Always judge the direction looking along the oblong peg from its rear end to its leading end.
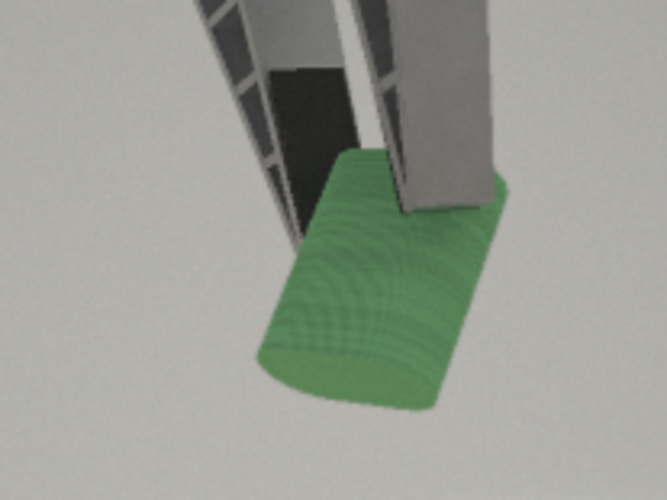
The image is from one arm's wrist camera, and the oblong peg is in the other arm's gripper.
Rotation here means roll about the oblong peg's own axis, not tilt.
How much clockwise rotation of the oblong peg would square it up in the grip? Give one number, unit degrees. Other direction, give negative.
+31
